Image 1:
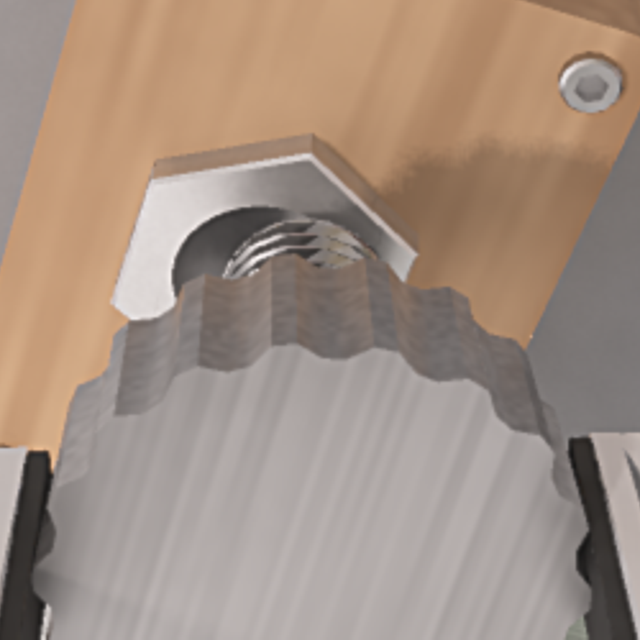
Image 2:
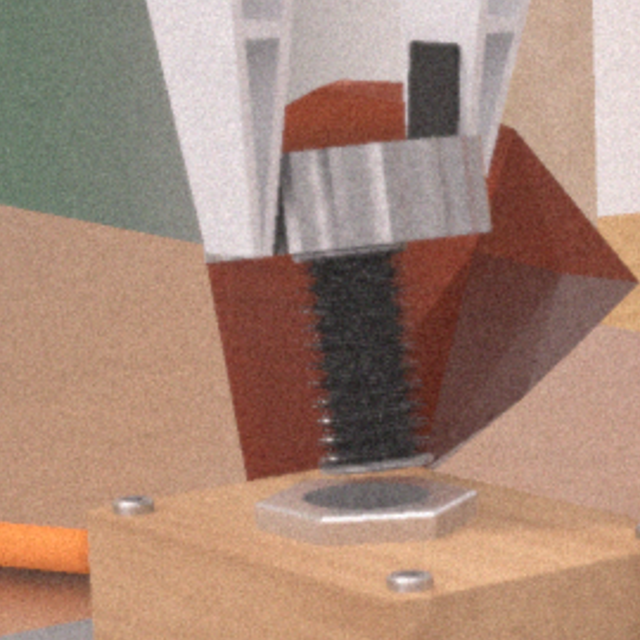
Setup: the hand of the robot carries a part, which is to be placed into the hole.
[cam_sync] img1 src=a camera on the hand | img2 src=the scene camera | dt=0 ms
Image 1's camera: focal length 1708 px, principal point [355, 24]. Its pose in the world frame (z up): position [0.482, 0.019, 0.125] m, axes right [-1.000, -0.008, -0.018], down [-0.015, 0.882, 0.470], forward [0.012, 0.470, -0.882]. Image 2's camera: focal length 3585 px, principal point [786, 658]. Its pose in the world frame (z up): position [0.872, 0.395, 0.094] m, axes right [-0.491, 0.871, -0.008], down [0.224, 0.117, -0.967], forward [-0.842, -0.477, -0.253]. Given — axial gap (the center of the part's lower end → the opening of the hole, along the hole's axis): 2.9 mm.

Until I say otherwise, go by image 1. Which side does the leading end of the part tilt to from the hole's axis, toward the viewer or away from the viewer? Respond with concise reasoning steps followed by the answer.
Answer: If it were straight, the part would be seen about 37° from end-on
It's seen about 28° from end-on
Its tail end leans 37 - 28 = 9° toward the viewer, so its leading end points away from the viewer
Answer: away
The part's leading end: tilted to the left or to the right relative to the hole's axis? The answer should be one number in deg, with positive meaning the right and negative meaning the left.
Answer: -3
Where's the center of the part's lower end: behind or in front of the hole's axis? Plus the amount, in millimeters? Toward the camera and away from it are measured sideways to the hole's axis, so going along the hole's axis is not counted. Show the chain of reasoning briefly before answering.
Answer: Image 1: leading end at [304, 292], hole at [262, 282]
Image 2: leading end at [377, 468], hole at [366, 495]
Let g be the gap along the axis, d the offset away from image 1's camera, and s the offset to the right in image 1
s ≈ 3.9 mm
In image 1 it looks 0.5 mm out along the axis: 0.6 g + 0.8 d - 0.02 s = 0.5
In image 2 it looks 3.6 mm out along the axis: 0.98 g - 0.14 d + 0.16 s = 3.6
Solving: g = 2.8 mm, d = -1.4 mm
Answer: in front, 1.4 mm
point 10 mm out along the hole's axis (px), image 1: [255, 350]
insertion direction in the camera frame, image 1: [0.02, -0.47, 0.88]
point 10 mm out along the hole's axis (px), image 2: [363, 422]
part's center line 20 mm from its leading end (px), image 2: [358, 320]
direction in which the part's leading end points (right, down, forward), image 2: [0.11, 0.99, 0.13]
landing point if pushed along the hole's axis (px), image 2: [377, 489]
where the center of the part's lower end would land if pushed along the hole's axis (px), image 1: [305, 273]
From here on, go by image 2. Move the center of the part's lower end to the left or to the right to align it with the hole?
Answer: left
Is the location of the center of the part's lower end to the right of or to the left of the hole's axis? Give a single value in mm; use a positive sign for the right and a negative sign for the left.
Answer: 1.5
